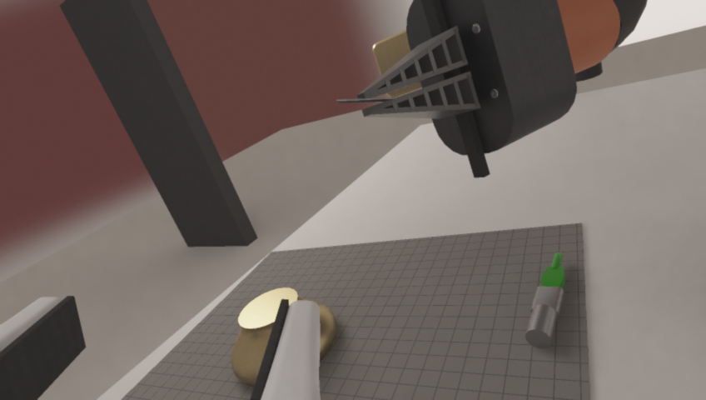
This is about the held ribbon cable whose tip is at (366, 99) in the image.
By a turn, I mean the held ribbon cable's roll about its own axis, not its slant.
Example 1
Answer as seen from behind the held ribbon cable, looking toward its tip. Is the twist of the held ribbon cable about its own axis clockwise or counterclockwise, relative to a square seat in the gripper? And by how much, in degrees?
17° counterclockwise
